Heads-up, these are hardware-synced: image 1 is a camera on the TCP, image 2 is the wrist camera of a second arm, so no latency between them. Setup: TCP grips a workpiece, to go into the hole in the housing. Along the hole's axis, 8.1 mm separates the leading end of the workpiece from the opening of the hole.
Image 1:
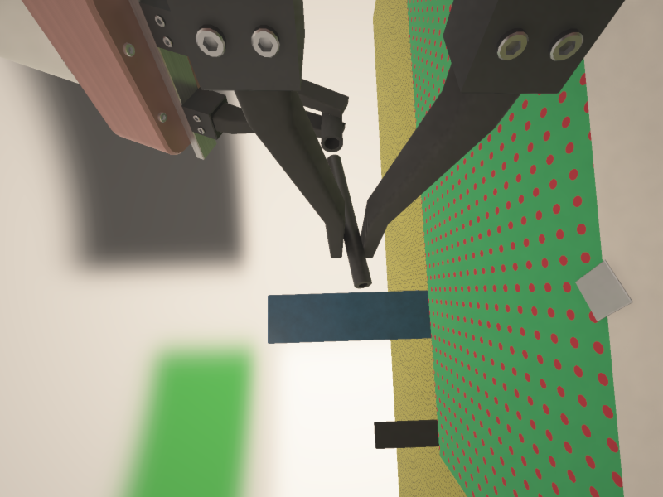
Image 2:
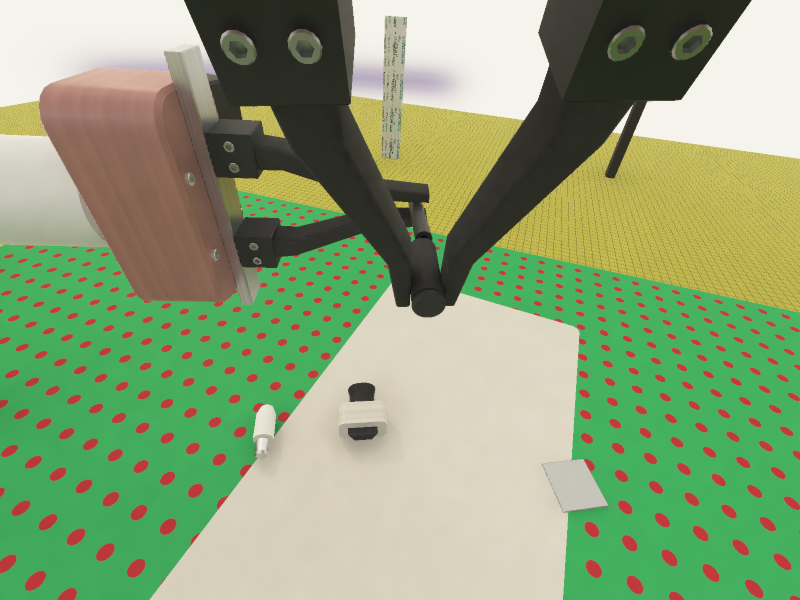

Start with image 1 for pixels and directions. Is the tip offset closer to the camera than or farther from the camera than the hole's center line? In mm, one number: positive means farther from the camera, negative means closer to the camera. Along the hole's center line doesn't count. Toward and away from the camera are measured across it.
+1.5

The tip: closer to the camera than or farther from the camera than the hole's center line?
Farther

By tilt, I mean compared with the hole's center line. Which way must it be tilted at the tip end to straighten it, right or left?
right

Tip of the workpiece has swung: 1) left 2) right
1

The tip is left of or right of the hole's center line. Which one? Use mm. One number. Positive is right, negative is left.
+0.7

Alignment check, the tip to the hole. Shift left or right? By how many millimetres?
Left, 0.7 mm

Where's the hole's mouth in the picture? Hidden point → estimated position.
(331, 144)

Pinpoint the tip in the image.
(333, 159)

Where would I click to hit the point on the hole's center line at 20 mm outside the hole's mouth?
(331, 178)

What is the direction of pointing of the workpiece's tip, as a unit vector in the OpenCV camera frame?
[-0.17, -0.86, 0.47]

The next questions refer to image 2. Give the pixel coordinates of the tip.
(423, 239)

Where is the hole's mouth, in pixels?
(421, 250)

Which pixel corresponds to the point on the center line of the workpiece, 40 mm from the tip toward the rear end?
(415, 205)

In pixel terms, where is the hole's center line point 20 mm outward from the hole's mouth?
(417, 221)

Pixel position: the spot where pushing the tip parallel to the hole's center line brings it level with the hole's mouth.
(425, 252)

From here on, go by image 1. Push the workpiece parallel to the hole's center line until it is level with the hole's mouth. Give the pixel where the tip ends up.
(333, 146)

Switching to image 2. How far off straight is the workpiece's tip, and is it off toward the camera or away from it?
10°, toward the camera

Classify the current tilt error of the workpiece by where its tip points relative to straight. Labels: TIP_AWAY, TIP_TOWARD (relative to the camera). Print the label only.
TIP_TOWARD

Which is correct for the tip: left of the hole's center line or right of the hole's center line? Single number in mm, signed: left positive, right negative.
-1.3

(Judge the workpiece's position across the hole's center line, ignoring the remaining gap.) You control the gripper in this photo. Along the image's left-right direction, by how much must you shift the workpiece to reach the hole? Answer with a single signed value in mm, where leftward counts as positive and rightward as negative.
+1.3 mm
